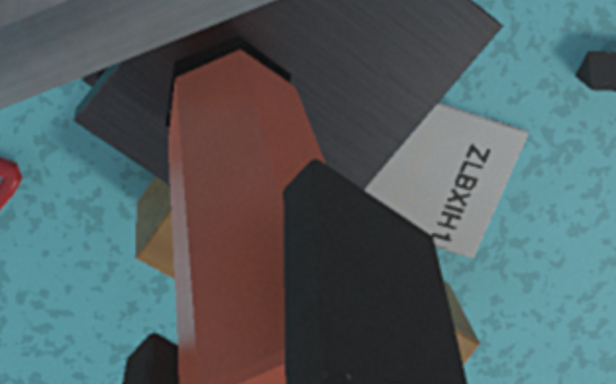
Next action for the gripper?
It's lined up and straight, so slide it straight in.
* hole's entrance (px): (228, 99)
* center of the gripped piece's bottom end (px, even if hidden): (231, 113)
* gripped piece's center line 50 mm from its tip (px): (257, 237)
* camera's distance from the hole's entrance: 21.4 cm
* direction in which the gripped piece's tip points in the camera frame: [-0.13, -0.22, 0.97]
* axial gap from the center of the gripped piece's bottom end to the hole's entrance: 0.007 m
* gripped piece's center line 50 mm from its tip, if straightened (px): (256, 236)
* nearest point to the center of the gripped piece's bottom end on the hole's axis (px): (231, 112)
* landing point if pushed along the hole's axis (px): (228, 100)
